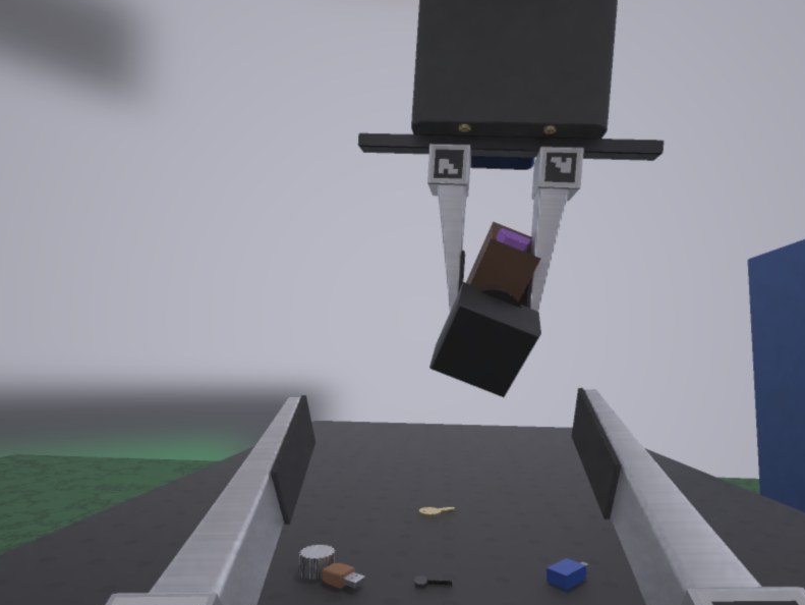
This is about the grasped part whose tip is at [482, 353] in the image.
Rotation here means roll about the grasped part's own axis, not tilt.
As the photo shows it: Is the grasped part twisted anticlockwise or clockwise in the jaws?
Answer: Clockwise
